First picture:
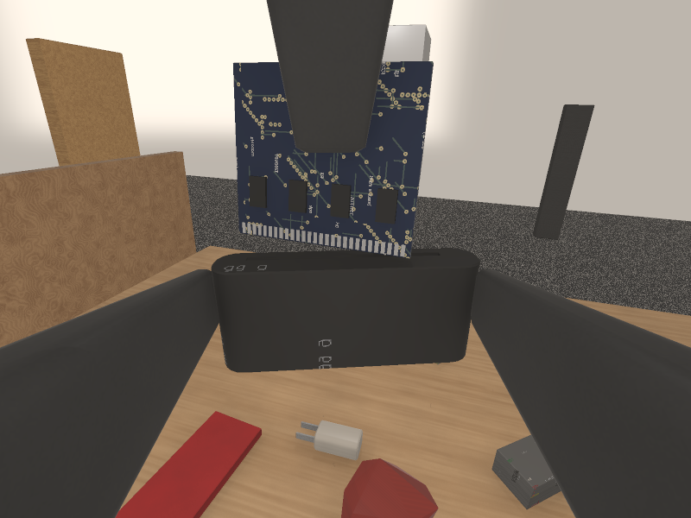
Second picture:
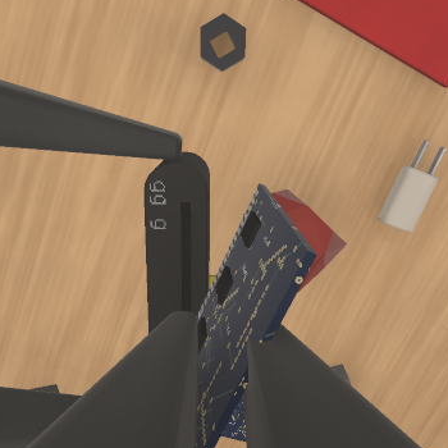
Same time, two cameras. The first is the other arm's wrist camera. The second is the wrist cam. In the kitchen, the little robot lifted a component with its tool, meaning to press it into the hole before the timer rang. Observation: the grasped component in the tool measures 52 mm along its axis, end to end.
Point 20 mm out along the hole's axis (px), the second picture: [181, 347]
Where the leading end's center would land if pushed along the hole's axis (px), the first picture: [319, 249]
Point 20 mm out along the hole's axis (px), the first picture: [345, 191]

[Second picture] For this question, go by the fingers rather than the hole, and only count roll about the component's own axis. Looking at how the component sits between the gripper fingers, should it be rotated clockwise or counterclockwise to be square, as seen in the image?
Counterclockwise

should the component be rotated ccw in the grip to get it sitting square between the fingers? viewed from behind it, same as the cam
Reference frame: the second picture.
yes

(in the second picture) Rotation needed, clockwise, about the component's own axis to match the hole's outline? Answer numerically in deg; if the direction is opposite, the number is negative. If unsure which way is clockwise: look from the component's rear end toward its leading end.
-23
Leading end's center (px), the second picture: [212, 289]

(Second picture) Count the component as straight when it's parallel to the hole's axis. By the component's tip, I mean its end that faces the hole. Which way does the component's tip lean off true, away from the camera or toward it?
Toward

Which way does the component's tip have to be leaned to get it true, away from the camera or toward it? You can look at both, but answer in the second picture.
Away

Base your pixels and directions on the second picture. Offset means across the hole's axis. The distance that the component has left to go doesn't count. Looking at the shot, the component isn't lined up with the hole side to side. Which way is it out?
Right

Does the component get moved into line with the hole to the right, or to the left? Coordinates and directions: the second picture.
left
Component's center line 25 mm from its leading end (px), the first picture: [322, 164]
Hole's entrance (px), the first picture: [344, 256]
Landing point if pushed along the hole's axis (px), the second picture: [212, 287]
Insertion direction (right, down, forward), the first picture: [0.00, 0.93, 0.38]
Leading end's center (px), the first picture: [319, 244]

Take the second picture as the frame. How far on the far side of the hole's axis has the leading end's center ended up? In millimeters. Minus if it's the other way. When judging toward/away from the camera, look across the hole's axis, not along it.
-8.3

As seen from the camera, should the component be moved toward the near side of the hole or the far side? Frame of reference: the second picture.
far
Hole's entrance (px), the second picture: [186, 314]
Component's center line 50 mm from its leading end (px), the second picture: [229, 401]
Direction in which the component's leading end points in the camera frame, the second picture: [-0.07, -0.38, 0.92]

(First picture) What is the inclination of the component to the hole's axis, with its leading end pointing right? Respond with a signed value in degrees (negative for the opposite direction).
-3
